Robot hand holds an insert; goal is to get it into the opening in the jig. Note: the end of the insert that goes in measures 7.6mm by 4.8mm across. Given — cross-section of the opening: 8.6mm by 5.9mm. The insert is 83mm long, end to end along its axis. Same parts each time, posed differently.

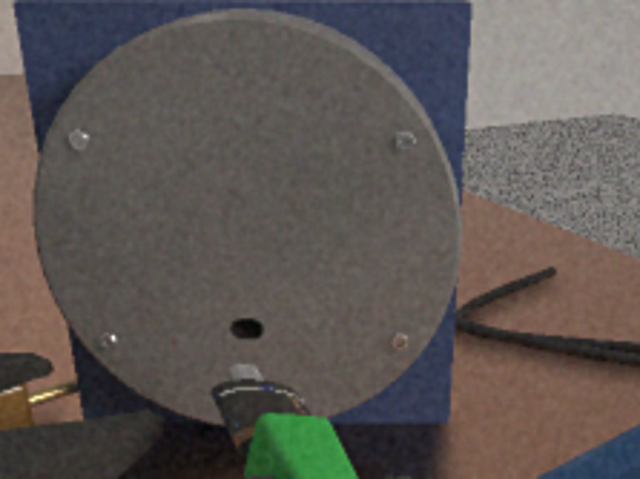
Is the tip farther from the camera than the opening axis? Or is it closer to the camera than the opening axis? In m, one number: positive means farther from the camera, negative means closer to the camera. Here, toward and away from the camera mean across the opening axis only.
-0.0013
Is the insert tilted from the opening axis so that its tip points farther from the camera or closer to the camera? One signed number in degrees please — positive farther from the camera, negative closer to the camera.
+6
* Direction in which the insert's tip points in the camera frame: [-0.36, -0.43, 0.83]

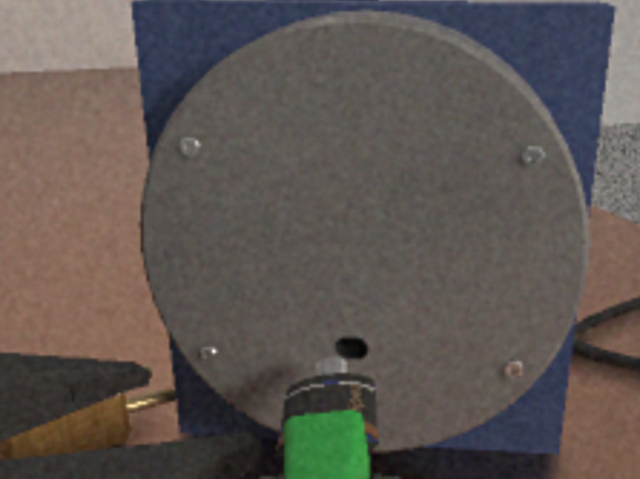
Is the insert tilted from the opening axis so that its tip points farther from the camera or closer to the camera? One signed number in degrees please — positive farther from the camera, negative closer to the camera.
+2
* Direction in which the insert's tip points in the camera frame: [-0.02, -0.46, 0.89]

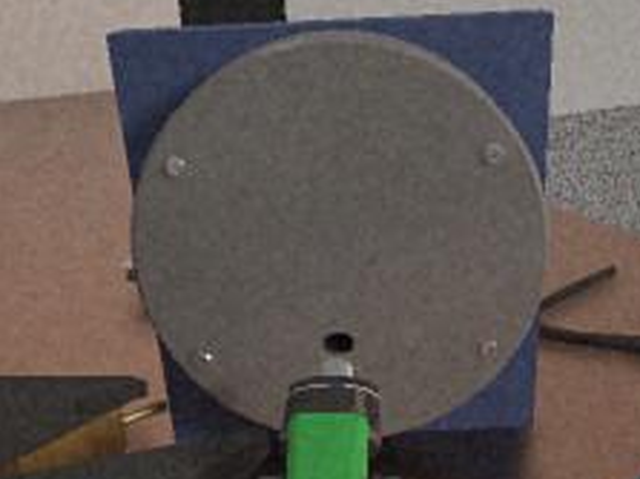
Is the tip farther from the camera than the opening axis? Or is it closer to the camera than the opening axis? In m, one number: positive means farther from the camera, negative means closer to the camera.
-0.0055
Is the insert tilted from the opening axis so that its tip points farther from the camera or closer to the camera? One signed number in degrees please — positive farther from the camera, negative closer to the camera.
0
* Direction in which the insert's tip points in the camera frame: [0.00, -0.45, 0.89]

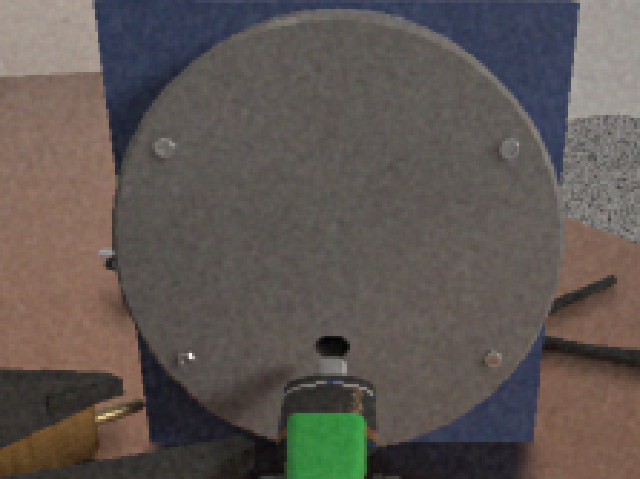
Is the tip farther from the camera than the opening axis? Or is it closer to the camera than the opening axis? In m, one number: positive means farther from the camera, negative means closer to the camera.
0.0000
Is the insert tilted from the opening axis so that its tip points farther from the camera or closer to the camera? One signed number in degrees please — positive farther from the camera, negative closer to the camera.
0
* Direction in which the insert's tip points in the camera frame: [-0.02, -0.46, 0.89]

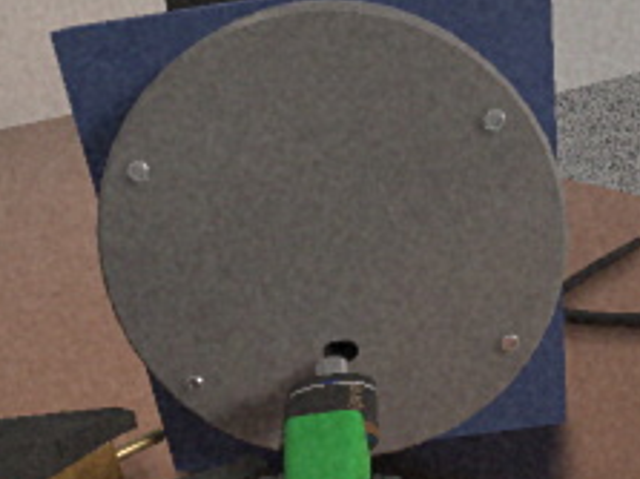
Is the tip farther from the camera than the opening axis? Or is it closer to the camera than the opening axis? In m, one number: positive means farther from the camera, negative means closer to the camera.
+0.0024
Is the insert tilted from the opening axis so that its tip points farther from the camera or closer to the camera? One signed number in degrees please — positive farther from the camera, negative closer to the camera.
0
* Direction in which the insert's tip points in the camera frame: [-0.02, -0.46, 0.89]

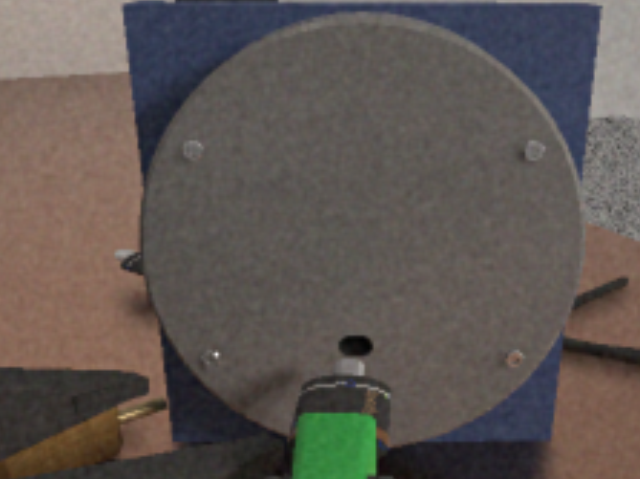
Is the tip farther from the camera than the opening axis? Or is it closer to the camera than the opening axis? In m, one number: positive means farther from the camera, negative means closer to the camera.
-0.0007
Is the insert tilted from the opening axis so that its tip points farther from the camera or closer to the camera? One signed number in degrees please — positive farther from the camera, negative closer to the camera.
0
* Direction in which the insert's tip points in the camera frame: [0.05, -0.45, 0.89]

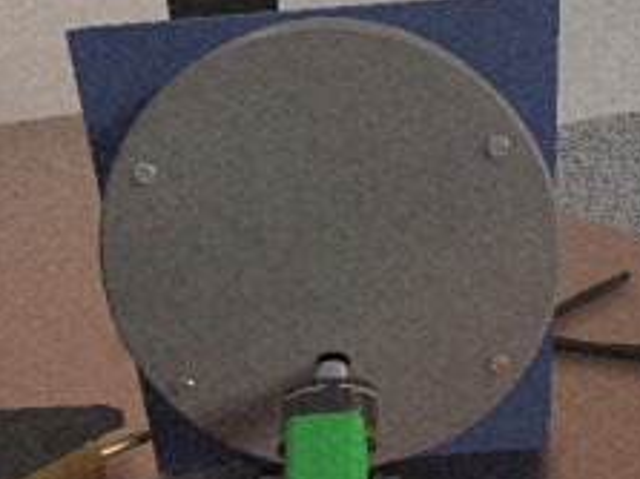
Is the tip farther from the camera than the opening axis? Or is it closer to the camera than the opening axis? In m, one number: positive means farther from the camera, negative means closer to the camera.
-0.0002
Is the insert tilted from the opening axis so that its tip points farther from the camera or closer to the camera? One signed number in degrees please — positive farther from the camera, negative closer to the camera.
0
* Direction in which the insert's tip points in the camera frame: [-0.01, -0.44, 0.90]

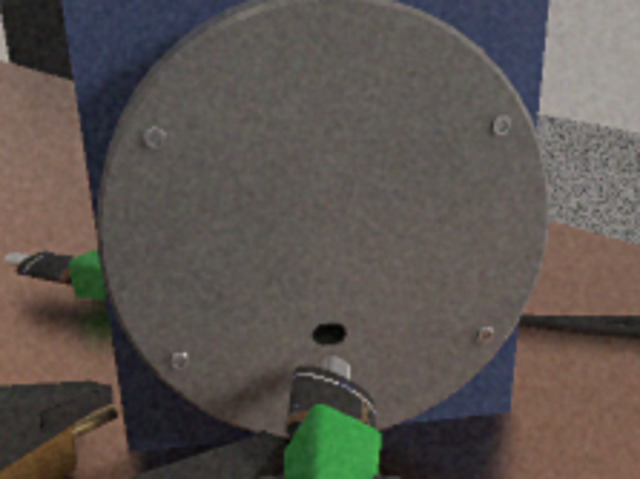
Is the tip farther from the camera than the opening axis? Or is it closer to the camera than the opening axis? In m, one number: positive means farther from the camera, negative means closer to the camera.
+0.0038
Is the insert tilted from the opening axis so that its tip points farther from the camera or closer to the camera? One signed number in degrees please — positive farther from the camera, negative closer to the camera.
+5
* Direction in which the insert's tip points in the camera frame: [-0.02, -0.46, 0.89]
